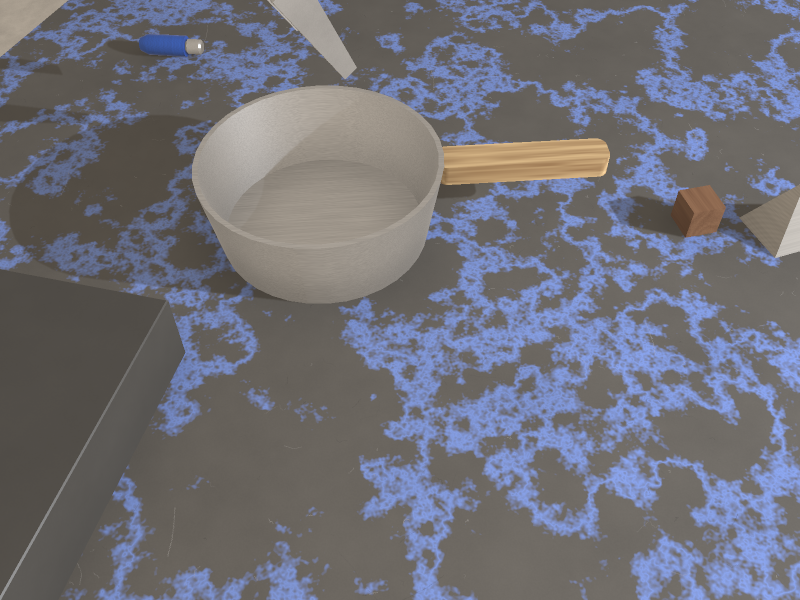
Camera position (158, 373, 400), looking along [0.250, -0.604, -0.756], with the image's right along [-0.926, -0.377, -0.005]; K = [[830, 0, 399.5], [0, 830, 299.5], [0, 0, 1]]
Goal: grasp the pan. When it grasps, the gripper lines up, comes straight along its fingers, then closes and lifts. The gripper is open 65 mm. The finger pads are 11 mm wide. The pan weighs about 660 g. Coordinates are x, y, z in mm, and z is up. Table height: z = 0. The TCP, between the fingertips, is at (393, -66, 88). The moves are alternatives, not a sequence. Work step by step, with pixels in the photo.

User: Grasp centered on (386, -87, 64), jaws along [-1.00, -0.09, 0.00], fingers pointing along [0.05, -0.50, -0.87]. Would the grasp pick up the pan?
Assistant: Open fingertips: (306, 56) and (392, 71)
Their height above the table: 64 mm
Way in: clear.
Between the pads: nothing. They close 15 mm to the side of it.
Answer: No

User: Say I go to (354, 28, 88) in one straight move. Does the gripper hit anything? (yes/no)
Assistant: Path of the gripper's tip: (324, 47) to (316, 142)
Height above the table: 88 mm to 88 mm
Nothing is in the way.
Answer: no

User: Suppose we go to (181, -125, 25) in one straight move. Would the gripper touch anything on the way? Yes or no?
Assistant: Path of the gripper's tip: (324, 47) to (636, 143)
Height above the table: 88 mm to 25 mm
After 158 mm, a finger hits the pan at (568, 139).
Answer: Yes

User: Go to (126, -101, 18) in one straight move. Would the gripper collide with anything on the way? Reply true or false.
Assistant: Path of the gripper's tip: (324, 47) to (707, 192)
Height above the table: 88 mm to 18 mm
After 118 mm, a finger hits the pan at (514, 142).
Answer: true
